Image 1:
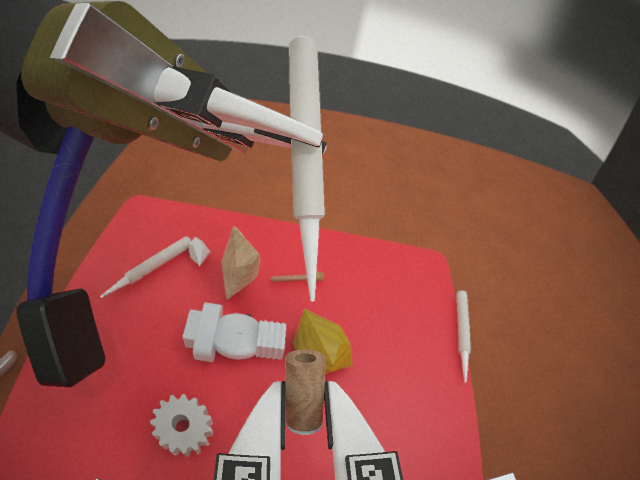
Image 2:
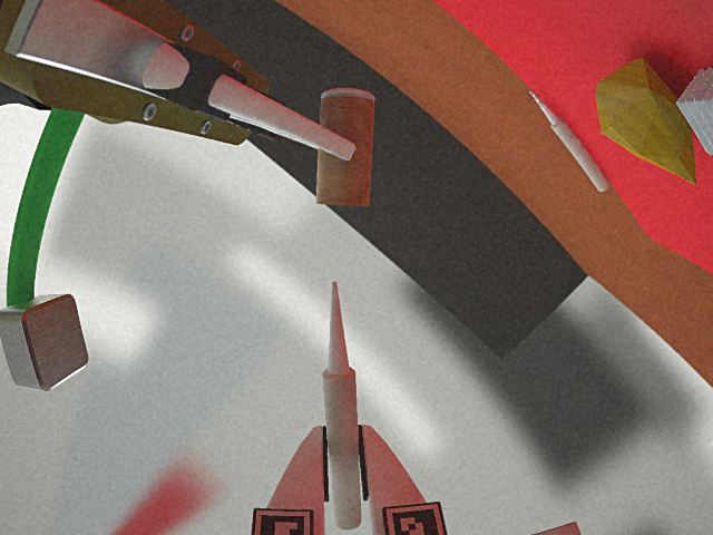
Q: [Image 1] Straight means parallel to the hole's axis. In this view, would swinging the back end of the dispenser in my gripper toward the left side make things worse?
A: Yes
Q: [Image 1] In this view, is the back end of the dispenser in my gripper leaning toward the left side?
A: Yes
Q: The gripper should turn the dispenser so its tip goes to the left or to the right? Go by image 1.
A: So the tip goes to the left.
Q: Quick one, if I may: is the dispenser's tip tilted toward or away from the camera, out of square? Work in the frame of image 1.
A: Toward
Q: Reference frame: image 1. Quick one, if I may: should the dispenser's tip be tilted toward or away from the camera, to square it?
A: Away
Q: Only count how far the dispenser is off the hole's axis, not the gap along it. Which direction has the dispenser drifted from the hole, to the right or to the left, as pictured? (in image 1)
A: It has drifted to the right.
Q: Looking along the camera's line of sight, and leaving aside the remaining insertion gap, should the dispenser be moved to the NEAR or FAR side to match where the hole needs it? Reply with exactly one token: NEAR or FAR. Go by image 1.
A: FAR
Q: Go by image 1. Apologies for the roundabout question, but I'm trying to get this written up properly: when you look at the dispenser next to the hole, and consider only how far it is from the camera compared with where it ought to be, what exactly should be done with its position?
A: Move it farther from the camera
